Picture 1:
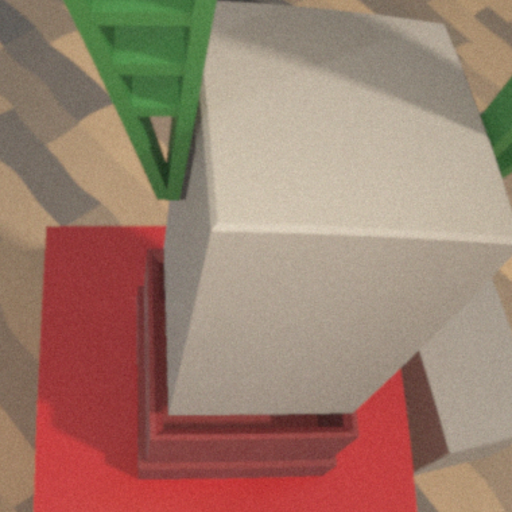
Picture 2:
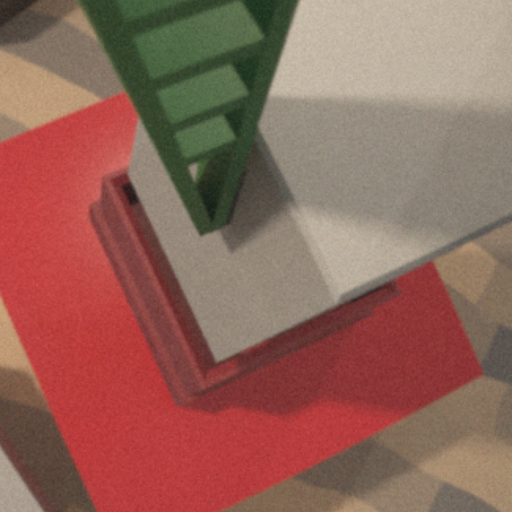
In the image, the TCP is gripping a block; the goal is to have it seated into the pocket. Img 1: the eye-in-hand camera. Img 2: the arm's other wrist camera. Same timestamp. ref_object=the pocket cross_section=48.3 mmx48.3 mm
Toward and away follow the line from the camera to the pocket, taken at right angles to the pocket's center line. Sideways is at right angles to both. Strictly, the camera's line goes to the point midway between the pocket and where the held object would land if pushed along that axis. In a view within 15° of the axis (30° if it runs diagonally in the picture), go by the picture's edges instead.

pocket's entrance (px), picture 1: (251, 339)
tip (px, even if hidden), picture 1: (256, 328)
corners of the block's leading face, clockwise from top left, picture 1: (166, 251), (328, 254), (348, 410), (171, 412)
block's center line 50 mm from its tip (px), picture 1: (301, 224)
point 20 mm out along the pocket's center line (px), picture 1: (265, 307)
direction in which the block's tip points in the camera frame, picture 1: [0.00, 0.36, 0.93]
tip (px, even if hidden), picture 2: (263, 227)
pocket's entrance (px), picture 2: (256, 234)
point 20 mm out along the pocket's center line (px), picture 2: (276, 212)
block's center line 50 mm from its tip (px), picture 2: (328, 155)
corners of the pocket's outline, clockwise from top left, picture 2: (121, 183), (298, 112), (385, 287), (209, 370)
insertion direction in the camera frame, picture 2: [-0.06, 0.10, 0.99]
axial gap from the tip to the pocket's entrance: 7.4 mm
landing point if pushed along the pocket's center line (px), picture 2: (256, 234)
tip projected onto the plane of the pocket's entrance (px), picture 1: (251, 339)

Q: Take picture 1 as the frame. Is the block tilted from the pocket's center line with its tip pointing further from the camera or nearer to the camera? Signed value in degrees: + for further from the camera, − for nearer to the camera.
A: 0

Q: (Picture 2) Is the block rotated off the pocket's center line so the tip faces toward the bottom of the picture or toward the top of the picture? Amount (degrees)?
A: 0°
